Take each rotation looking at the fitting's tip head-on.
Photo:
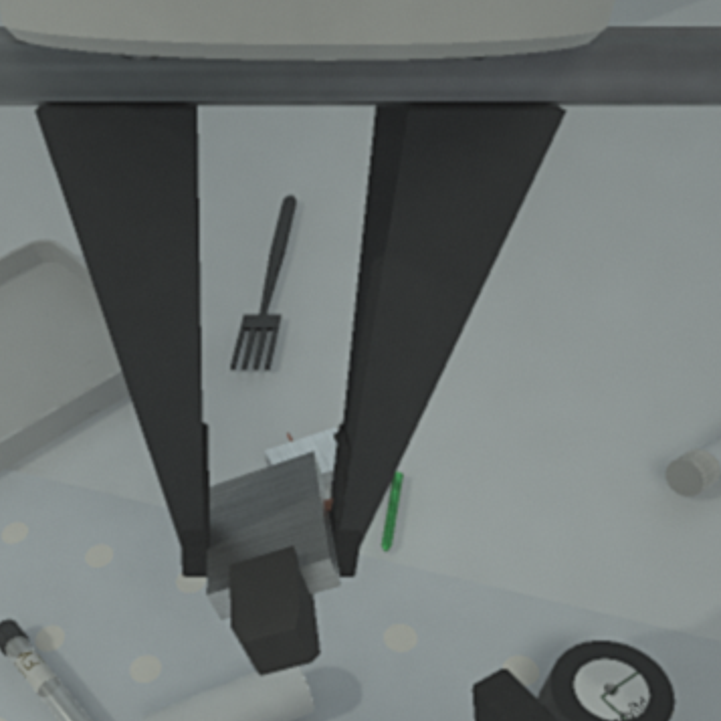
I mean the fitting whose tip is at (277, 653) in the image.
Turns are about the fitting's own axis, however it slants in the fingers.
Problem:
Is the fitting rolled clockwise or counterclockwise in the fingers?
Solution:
counterclockwise
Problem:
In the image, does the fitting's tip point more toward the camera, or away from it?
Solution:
toward
